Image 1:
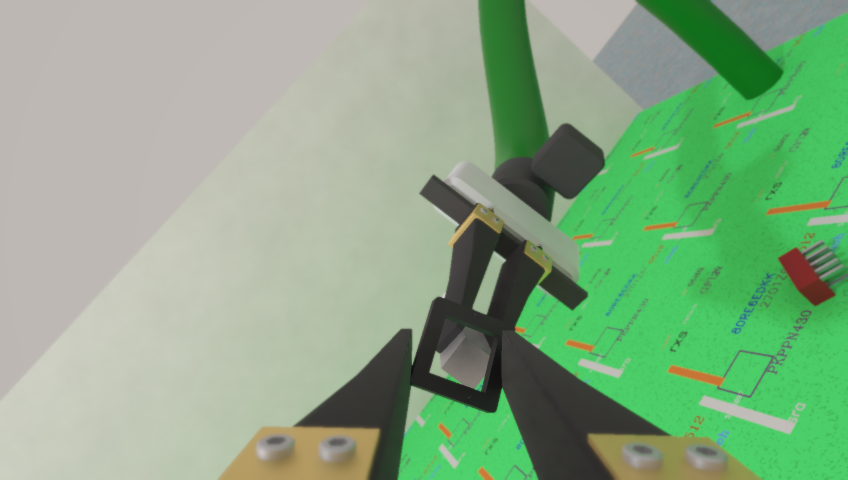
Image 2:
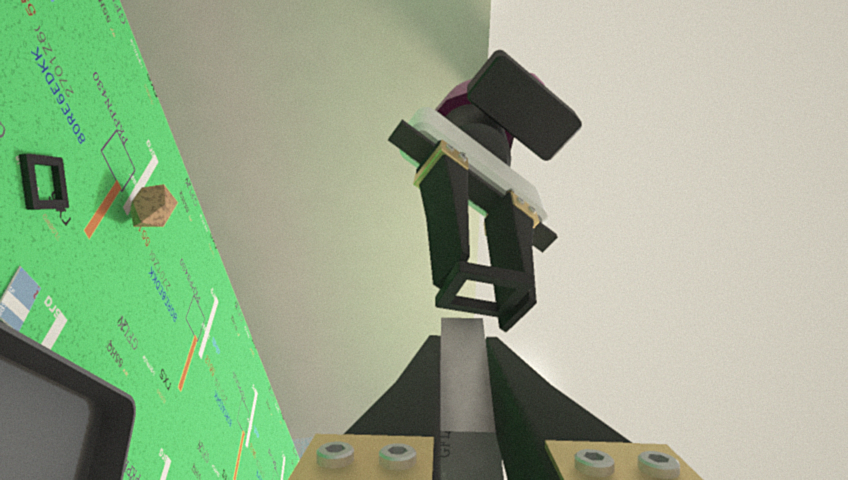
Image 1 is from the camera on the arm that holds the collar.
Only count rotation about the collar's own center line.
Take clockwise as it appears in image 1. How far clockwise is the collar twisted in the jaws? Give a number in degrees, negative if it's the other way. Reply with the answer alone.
+16.1
